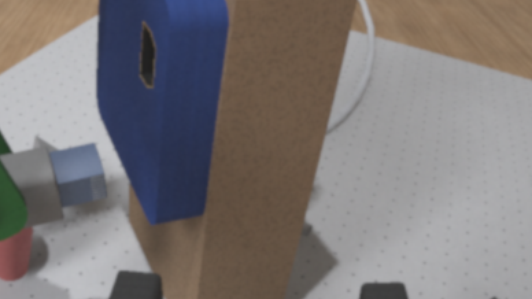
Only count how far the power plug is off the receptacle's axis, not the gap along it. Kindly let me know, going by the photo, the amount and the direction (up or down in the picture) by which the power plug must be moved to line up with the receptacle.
Up, 28 mm

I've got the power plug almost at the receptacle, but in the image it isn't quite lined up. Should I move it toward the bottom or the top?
top

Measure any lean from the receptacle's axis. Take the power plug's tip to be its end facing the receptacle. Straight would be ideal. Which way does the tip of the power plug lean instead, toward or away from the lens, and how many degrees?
Toward the lens, 4°

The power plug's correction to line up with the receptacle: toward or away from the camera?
Toward

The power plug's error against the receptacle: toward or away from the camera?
Away

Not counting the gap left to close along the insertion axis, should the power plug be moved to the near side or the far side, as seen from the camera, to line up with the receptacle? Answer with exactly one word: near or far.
near

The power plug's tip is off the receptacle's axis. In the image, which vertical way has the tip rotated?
Up
